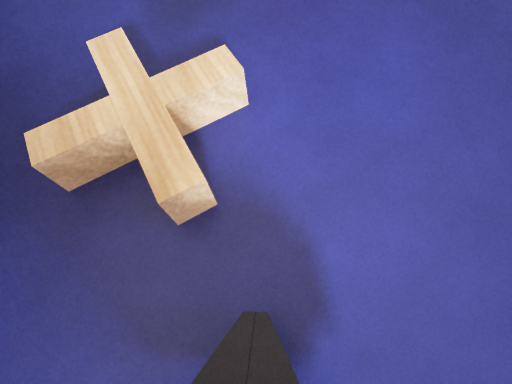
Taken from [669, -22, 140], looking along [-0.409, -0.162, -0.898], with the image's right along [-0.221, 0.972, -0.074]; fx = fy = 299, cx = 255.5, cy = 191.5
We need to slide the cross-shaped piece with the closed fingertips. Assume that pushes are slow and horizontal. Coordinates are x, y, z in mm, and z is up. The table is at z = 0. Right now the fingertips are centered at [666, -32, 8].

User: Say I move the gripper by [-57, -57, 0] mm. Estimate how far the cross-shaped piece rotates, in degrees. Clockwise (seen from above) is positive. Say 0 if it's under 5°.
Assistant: 0
